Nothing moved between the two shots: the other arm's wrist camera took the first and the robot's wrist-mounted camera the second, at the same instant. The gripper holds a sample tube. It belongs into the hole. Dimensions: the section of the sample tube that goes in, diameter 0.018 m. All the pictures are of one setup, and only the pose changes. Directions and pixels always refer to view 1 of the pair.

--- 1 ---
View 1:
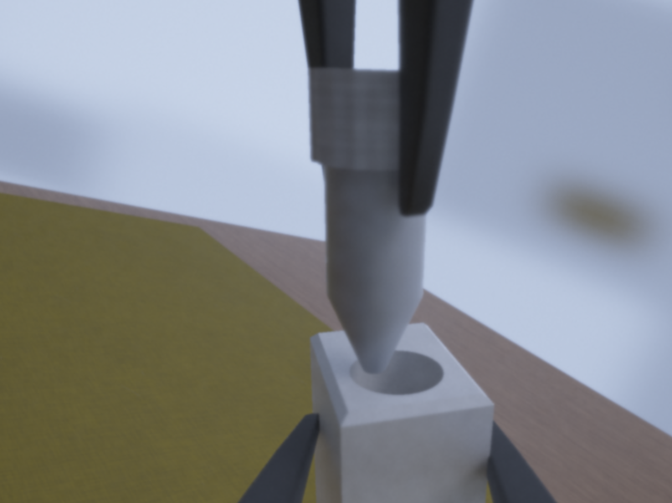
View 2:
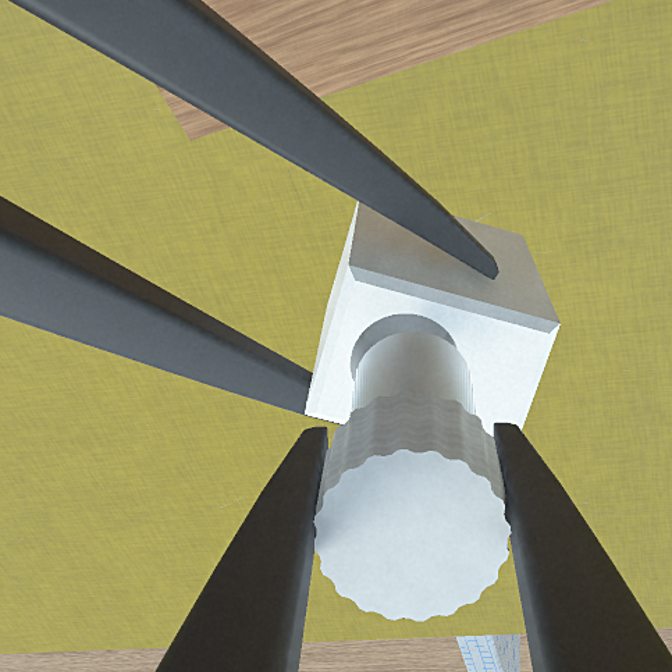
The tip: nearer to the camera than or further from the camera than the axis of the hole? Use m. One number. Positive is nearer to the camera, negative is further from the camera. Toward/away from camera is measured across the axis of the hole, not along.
0.0012
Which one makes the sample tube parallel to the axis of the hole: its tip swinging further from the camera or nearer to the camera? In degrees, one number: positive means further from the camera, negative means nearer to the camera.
-1
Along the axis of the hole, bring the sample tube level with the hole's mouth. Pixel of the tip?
(373, 373)

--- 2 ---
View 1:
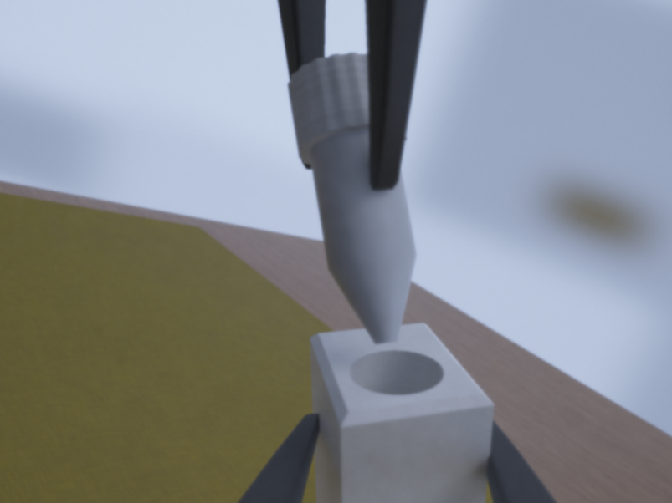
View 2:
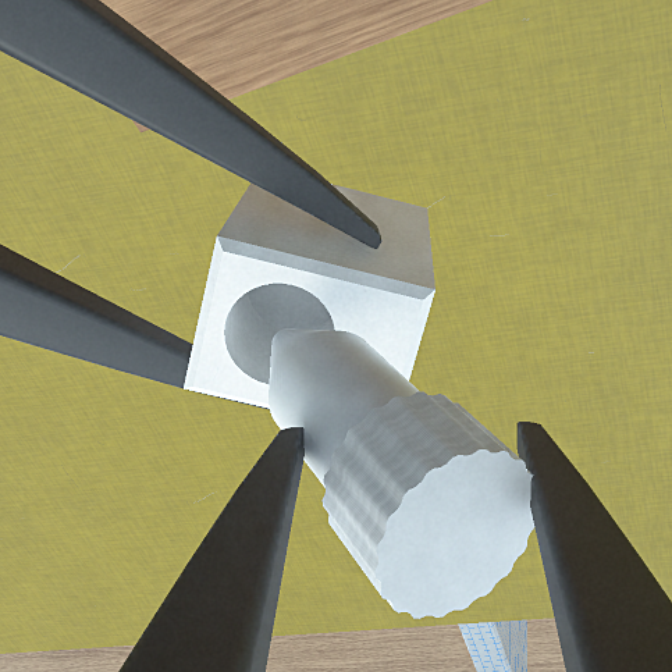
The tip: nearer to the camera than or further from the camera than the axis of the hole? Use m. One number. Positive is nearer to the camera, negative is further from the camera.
-0.0006
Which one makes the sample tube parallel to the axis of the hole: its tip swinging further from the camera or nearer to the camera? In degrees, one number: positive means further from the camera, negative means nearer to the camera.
27
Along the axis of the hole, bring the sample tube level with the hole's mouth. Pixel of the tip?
(386, 369)

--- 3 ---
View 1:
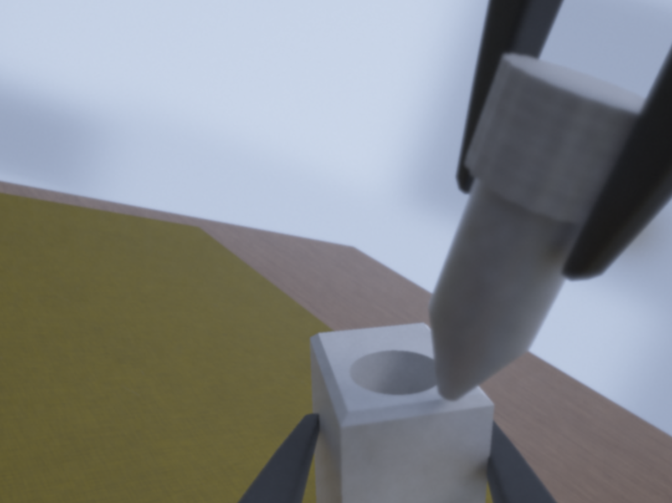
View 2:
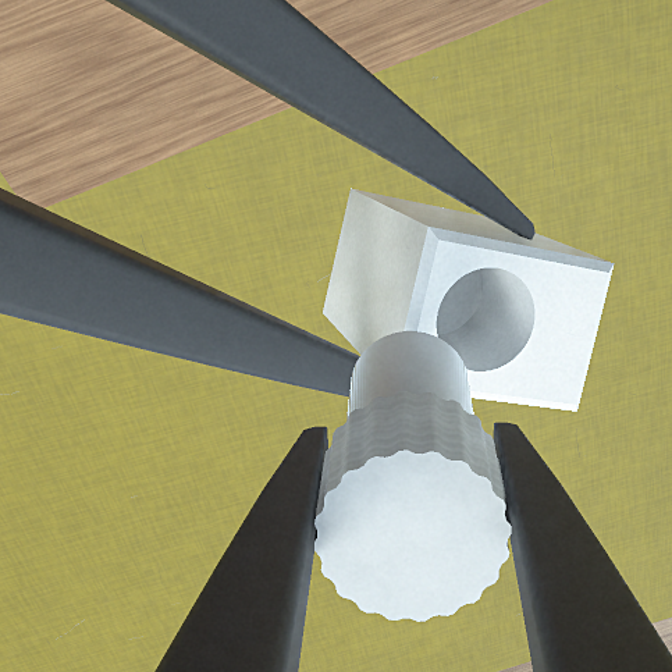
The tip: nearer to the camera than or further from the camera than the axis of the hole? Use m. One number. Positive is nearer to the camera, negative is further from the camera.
0.0117
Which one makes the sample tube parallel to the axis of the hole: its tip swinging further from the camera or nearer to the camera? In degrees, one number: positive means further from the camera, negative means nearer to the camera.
-11
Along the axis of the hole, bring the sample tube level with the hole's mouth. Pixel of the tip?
(448, 404)

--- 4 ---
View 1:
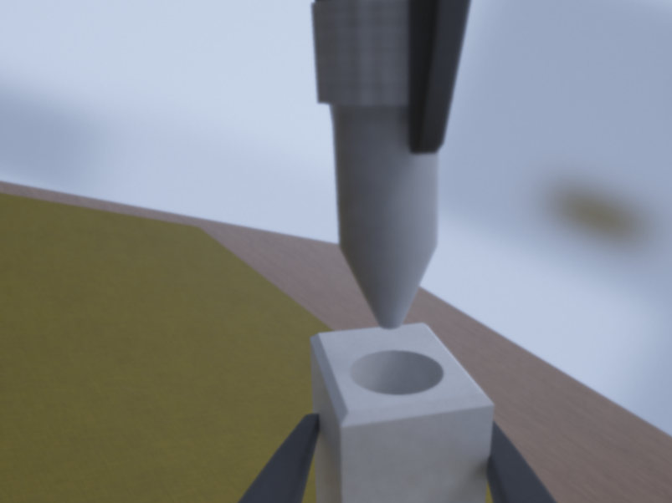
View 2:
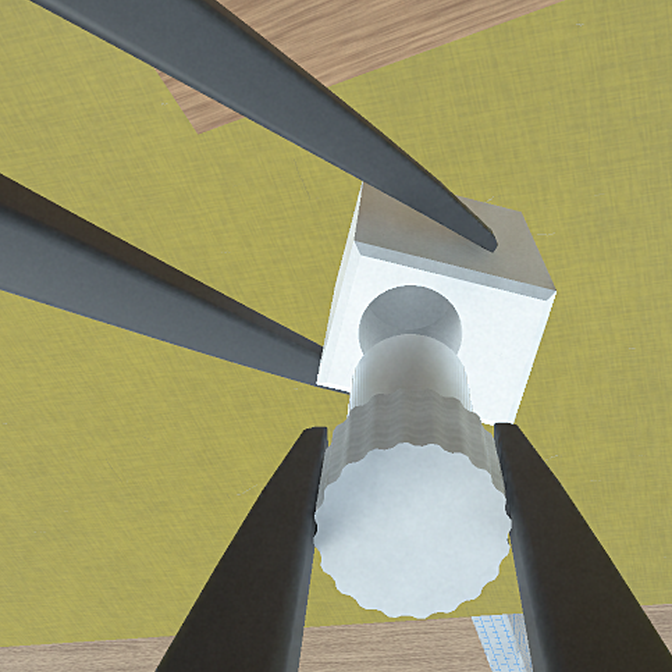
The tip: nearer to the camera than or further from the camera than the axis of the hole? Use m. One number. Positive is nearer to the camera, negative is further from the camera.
0.0012
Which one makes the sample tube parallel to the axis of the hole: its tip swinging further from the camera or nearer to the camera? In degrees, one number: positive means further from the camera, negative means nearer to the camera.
-1
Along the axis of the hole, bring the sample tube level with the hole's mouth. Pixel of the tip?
(389, 373)

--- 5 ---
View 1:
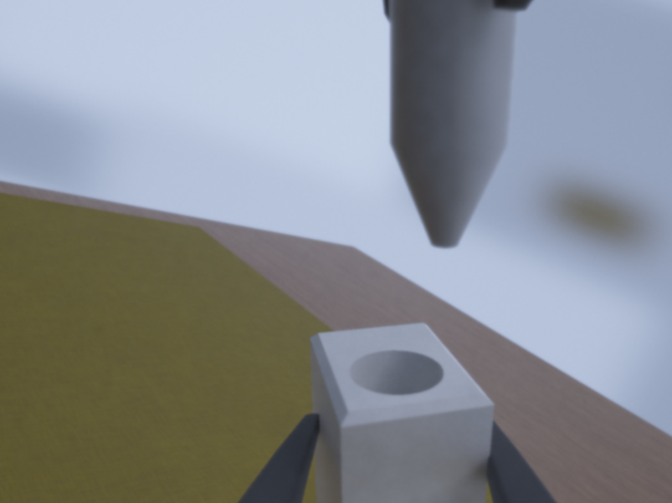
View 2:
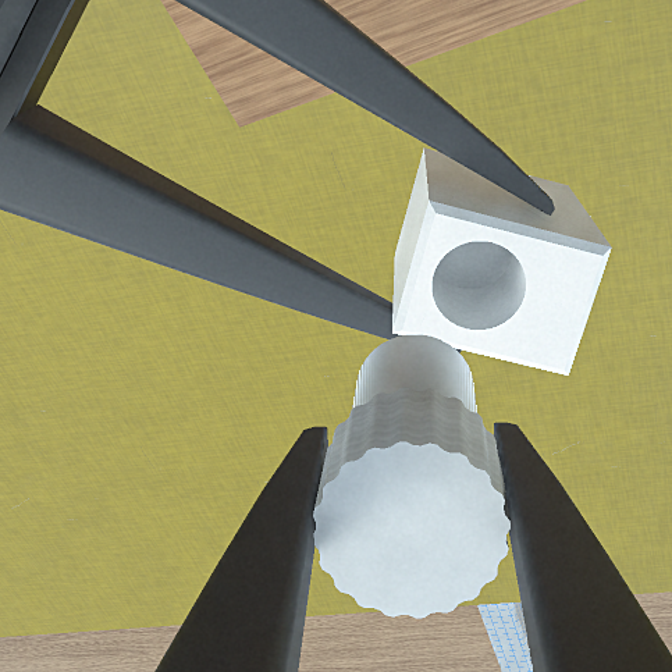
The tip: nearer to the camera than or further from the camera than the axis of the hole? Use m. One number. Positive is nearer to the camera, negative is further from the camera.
0.0103
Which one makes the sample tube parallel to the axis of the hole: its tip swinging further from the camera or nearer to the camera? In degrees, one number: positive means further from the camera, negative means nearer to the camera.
-2
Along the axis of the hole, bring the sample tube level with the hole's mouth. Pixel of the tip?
(436, 399)
